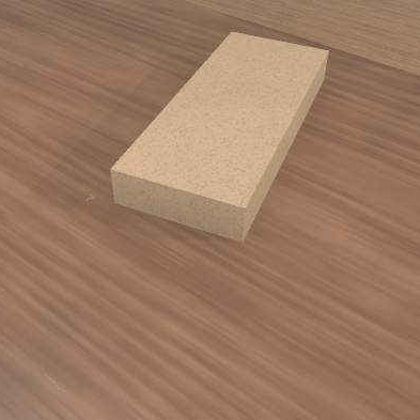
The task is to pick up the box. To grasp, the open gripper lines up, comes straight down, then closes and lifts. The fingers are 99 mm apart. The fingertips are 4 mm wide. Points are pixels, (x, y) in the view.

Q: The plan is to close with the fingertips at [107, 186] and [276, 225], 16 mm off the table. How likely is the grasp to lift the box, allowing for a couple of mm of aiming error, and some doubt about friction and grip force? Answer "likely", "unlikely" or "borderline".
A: borderline
